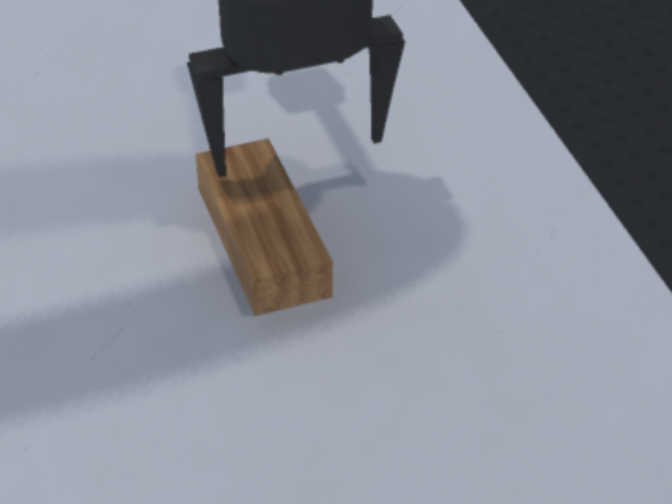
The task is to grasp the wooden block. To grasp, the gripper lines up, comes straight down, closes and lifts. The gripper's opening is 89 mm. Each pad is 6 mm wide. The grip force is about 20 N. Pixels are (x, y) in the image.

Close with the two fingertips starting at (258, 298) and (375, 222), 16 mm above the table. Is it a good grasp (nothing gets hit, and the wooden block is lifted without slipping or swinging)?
No
